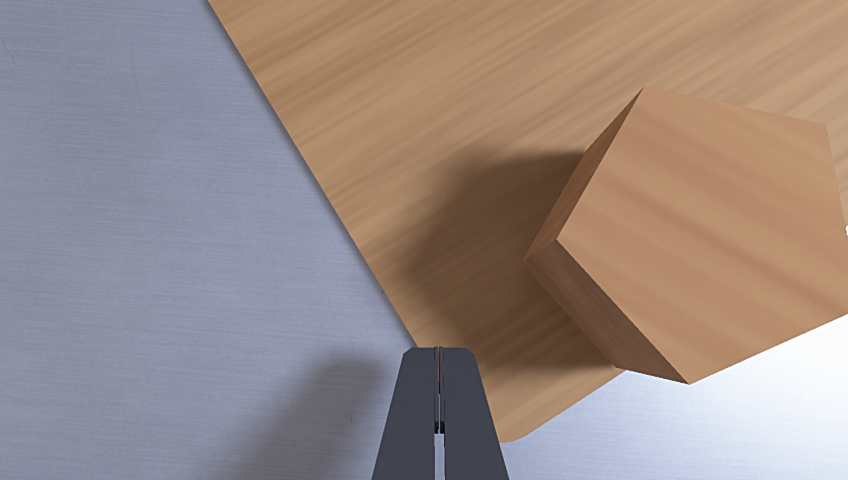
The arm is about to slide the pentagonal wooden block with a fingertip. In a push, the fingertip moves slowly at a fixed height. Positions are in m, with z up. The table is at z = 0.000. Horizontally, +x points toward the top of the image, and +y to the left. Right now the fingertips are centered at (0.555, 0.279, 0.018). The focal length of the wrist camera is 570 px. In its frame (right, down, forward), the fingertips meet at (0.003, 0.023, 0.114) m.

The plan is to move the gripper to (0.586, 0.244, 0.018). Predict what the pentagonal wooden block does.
It slides, and turns clockwise by about 25° (seen from above).

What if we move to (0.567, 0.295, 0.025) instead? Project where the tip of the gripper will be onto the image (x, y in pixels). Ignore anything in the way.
(354, 289)
